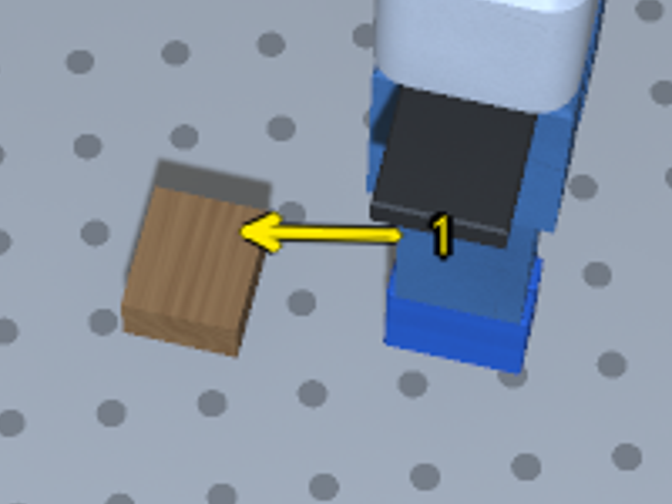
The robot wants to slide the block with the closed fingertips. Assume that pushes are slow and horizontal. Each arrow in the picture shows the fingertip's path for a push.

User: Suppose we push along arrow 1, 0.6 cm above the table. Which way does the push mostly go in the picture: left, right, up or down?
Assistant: left

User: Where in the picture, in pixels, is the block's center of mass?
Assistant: (196, 272)

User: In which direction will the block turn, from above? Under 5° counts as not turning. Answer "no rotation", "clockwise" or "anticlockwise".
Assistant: anticlockwise
